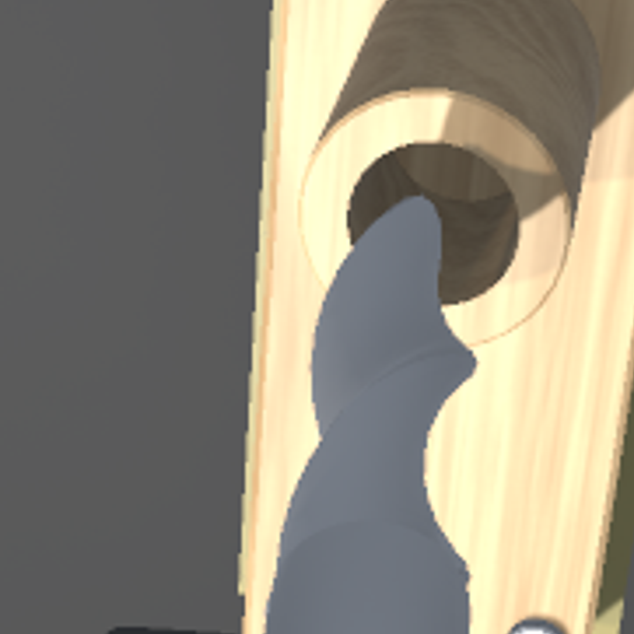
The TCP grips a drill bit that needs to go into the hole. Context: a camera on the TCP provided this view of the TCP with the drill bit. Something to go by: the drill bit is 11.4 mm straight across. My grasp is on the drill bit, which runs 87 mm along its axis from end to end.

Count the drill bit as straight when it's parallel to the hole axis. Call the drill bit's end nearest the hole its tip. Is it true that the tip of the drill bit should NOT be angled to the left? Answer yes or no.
yes
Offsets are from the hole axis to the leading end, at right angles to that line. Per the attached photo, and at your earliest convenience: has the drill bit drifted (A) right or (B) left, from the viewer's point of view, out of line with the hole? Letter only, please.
B
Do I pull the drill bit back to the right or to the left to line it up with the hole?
right
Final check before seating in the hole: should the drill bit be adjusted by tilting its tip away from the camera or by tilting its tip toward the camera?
It should be adjusted by tilting its tip 2° toward the camera.
